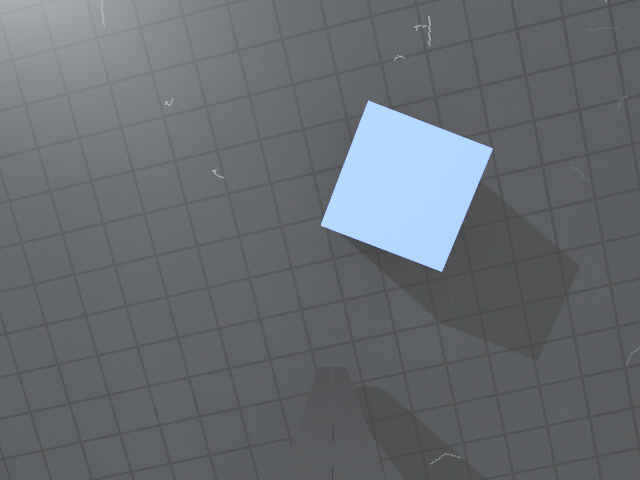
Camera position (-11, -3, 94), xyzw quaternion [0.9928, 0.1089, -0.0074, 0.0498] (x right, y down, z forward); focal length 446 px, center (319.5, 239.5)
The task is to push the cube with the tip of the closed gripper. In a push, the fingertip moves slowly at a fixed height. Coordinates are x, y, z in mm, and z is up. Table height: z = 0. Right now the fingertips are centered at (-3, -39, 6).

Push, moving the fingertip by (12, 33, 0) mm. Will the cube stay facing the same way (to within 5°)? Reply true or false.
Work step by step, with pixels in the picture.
The push goes from (332, 376) to (428, 230).
In the picture, it goes mostly up.
The center of mass is at (396, 188). Projected to the push's height, it's at (392, 189).
The push's line passes right of the center of mass.
Pushing up, right of the center of mass, turns it counterclockwise.
Answer: false

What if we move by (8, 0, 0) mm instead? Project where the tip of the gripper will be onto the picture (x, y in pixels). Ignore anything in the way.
(369, 384)

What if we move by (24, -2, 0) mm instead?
(442, 409)
